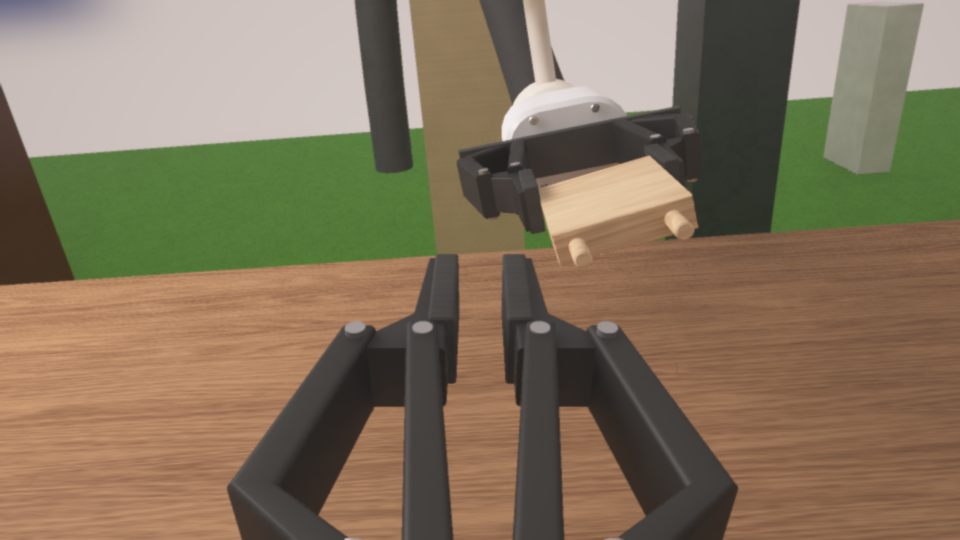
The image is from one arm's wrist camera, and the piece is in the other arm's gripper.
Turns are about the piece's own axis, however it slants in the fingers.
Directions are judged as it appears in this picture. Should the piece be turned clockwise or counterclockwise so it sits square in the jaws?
Clockwise
